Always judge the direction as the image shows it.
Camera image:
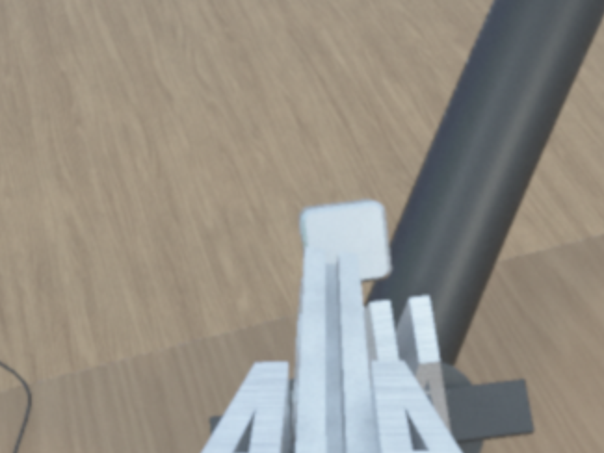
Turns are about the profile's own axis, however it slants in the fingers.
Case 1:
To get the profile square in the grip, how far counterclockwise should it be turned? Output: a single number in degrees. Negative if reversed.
+9
